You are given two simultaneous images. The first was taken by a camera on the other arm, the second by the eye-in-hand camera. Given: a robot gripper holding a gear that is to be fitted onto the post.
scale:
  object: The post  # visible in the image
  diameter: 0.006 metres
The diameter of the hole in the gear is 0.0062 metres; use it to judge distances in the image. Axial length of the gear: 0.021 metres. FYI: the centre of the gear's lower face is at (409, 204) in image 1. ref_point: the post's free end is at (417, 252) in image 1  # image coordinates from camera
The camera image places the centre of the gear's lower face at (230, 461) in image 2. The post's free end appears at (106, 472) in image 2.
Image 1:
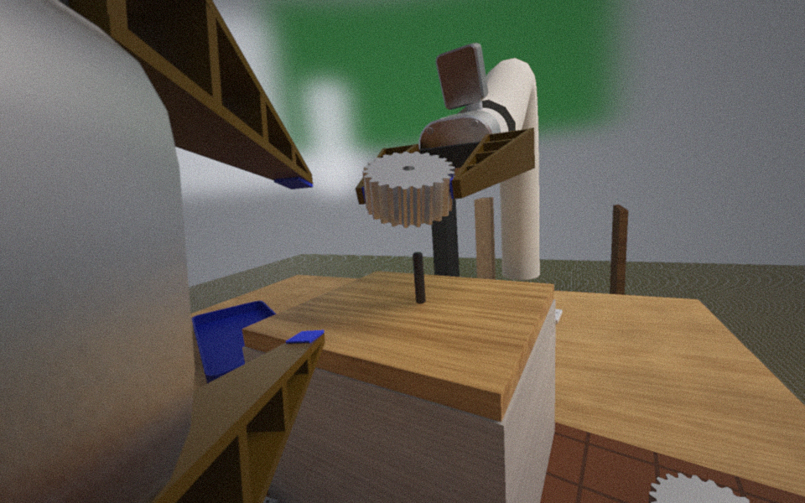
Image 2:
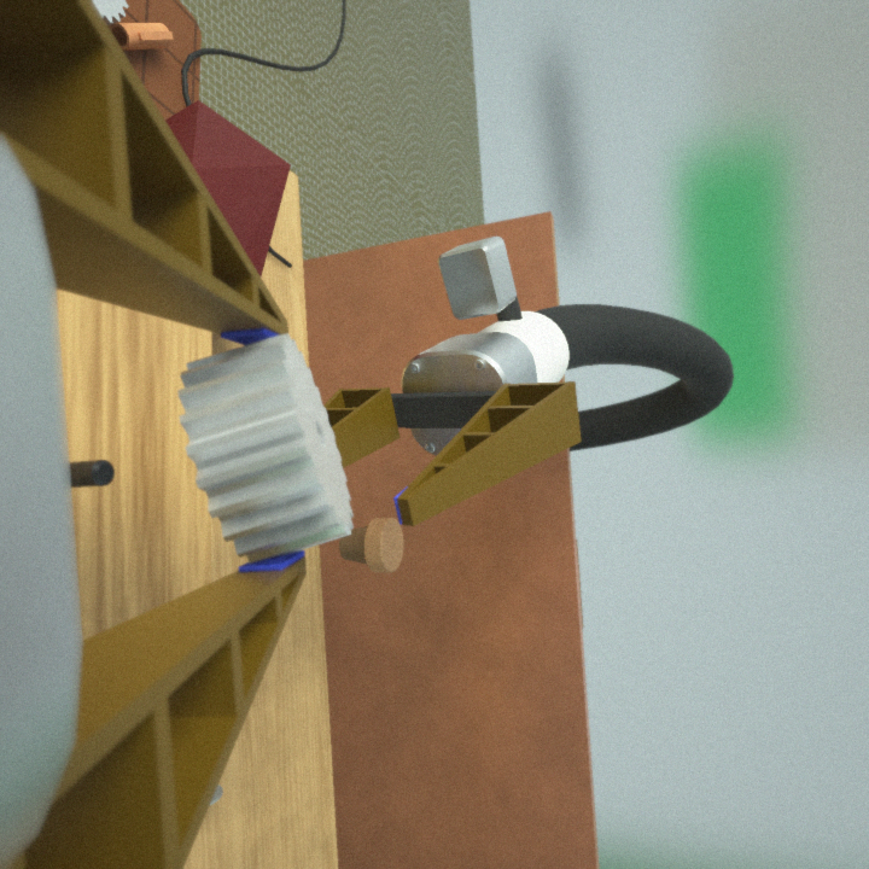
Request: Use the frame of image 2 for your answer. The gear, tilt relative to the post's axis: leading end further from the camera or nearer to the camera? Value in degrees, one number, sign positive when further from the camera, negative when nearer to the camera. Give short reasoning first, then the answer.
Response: If it were straight, the gear would be seen about 50° from end-on
It's seen about 73° from end-on
Its rear end leans 73 - 50 = 23° further from the camera, so its leading end points nearer to the camera
Answer: -23

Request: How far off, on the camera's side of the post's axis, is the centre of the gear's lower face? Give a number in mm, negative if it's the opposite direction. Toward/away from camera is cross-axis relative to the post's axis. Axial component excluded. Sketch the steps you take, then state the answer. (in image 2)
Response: Image 2: leading end at (230, 461), post at (106, 472)
Image 1: leading end at (409, 204), post at (417, 252)
Let g be the gap along the axis, d the offset away from image 2's camera, and s the offset downward in image 2
s ≈ -0.6 mm
In image 2 it looks 24.0 mm out along the axis: 0.64 g + 0.77 d = 24.0
In image 1 it looks 26.3 mm out along the axis: 0.98 g - 0.18 d + 0.08 s = 26.3
Solving: g = 28.3 mm, d = 7.7 mm
Answer: -7.7
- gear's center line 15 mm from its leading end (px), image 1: (408, 179)
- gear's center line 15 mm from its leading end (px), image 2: (295, 441)
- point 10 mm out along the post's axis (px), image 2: (139, 470)
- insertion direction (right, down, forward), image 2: [-0.94, 0.07, 0.34]
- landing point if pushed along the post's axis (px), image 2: (134, 468)
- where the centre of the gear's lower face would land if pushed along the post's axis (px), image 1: (412, 255)
